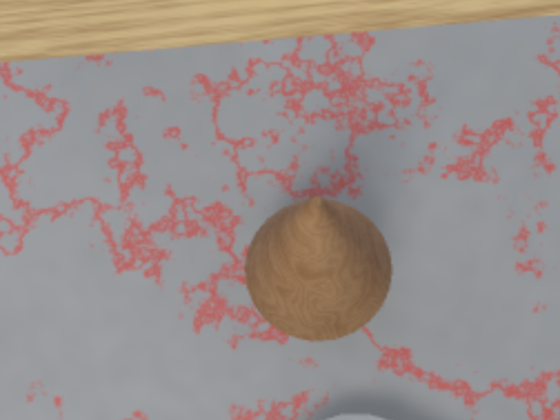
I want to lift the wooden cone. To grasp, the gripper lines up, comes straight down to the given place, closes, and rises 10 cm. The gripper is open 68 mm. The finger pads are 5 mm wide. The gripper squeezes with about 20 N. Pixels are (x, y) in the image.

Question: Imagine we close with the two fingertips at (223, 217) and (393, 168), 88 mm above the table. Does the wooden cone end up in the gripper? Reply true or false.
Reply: false
